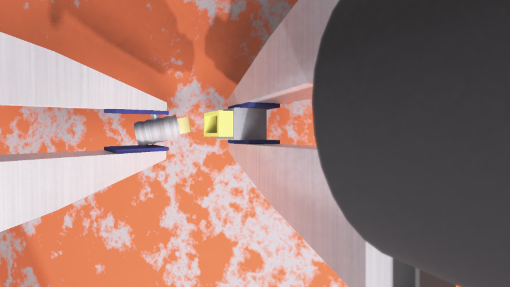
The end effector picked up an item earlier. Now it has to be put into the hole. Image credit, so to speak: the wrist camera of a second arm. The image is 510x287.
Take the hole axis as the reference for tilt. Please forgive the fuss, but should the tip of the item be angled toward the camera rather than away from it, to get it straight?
No
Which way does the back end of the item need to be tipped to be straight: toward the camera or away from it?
The back end needs to be tipped toward the camera.
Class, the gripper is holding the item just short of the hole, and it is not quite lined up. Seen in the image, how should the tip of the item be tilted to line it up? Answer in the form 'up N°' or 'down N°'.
down 12°
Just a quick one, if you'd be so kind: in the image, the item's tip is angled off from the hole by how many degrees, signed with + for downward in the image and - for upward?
-12°
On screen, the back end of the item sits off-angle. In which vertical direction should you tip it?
Up
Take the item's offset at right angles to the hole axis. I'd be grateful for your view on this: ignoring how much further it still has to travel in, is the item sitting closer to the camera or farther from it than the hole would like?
farther
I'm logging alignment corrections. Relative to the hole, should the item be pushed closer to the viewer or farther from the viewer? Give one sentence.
It should be pushed closer to the viewer.
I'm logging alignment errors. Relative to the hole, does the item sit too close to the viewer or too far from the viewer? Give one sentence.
It sits too far from the viewer.
